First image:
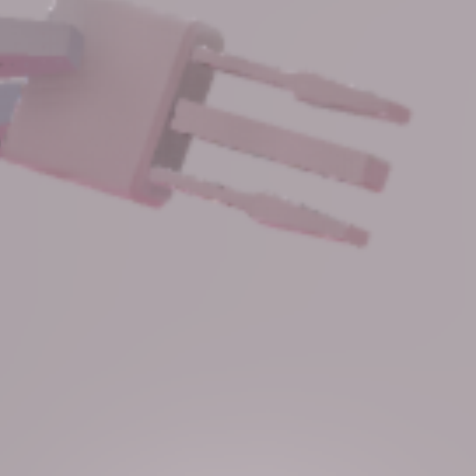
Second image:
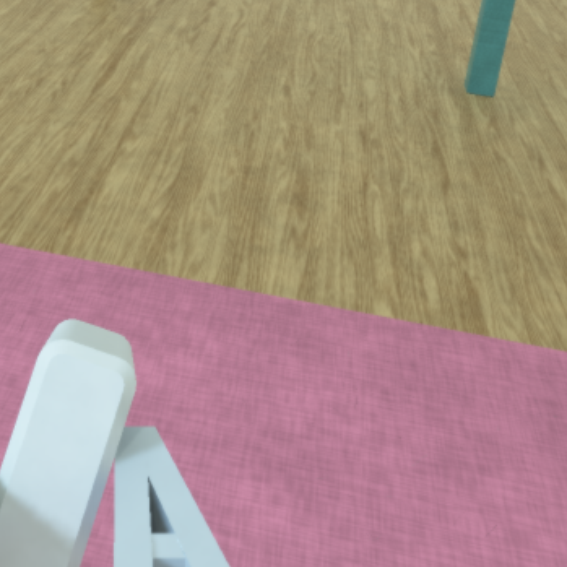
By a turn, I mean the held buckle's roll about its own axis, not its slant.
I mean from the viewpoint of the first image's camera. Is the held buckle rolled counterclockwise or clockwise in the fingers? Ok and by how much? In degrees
Counterclockwise, 18°
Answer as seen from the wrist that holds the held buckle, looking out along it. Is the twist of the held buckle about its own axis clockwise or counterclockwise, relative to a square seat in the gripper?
Clockwise
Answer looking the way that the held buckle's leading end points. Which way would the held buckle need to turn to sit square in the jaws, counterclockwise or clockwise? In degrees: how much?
Counterclockwise, 18°
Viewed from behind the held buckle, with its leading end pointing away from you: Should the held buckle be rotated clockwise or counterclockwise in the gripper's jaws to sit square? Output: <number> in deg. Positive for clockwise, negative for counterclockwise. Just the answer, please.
-18
